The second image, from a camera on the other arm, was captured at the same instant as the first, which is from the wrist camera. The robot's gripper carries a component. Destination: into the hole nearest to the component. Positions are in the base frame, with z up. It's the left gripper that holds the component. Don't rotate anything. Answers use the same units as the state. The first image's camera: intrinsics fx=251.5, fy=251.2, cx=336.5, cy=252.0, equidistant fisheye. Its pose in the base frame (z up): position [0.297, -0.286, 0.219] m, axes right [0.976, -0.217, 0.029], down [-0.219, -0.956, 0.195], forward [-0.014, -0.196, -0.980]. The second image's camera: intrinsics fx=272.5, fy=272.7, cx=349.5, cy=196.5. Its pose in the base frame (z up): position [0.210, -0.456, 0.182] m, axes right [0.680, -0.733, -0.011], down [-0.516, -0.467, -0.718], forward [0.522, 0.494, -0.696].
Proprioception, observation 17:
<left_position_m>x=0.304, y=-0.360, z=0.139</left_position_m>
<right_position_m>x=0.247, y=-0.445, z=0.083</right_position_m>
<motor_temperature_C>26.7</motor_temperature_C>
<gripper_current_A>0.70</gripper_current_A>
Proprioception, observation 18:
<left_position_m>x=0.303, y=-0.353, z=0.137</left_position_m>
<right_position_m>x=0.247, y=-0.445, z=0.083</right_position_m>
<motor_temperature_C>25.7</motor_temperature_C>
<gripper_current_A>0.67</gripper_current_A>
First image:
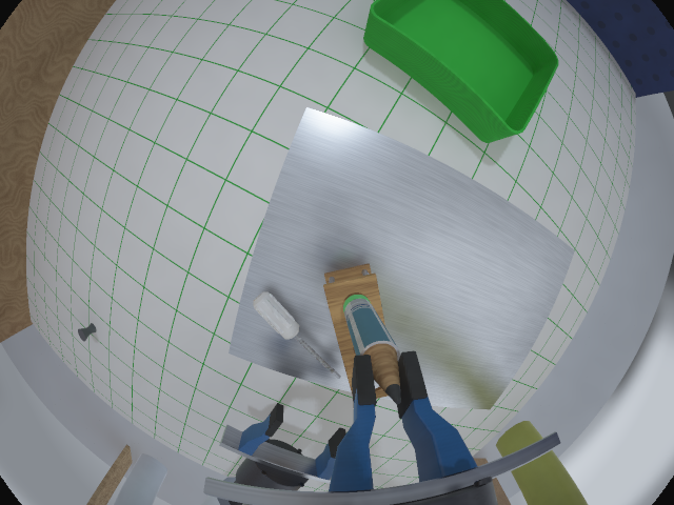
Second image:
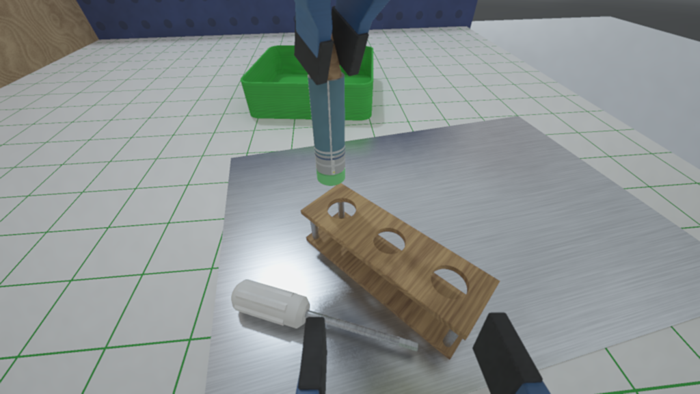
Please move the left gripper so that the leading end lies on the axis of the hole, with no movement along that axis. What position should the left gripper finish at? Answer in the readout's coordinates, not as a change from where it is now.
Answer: x=0.303, y=-0.361, z=0.137
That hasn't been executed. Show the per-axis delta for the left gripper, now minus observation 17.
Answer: x=-0.001, y=0.007, z=-0.002
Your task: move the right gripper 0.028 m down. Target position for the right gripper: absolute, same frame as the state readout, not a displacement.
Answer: x=0.247, y=-0.445, z=0.055
